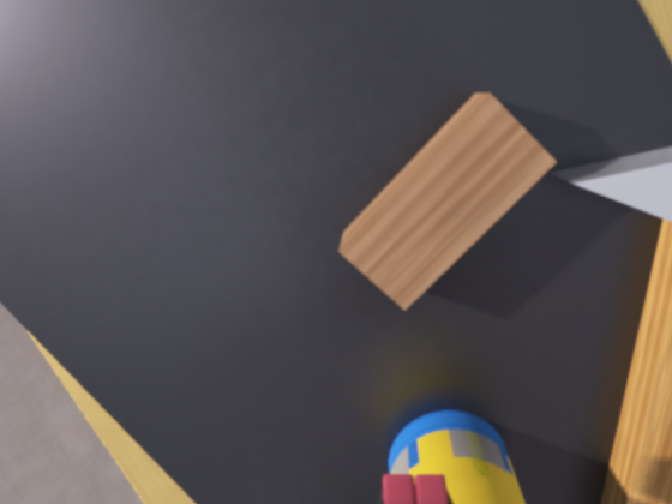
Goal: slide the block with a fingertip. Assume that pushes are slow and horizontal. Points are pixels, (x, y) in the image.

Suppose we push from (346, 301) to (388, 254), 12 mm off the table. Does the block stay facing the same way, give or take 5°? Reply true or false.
true
